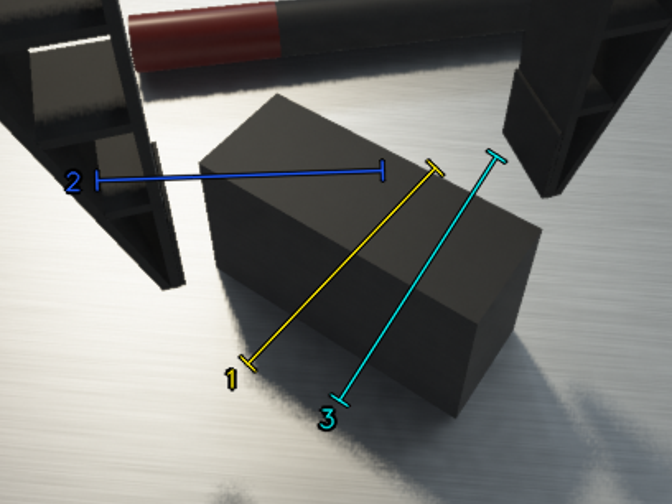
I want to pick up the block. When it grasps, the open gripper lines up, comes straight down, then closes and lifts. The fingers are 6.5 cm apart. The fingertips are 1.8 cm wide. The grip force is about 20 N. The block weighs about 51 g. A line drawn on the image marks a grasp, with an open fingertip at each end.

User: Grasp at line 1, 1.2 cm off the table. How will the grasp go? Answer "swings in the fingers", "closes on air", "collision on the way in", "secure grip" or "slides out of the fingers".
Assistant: secure grip
